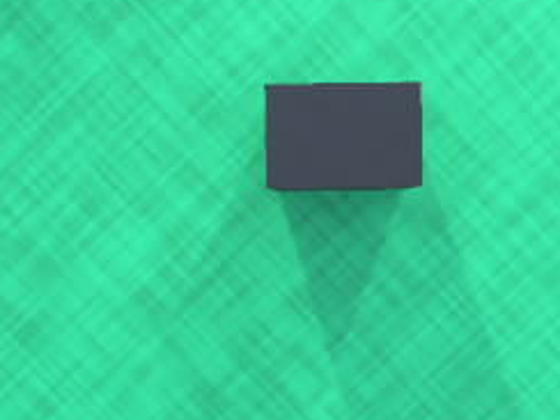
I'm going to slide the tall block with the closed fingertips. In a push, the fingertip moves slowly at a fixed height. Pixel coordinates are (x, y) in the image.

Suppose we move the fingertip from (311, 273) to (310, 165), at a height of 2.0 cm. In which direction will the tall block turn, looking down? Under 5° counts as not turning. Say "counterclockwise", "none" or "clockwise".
clockwise
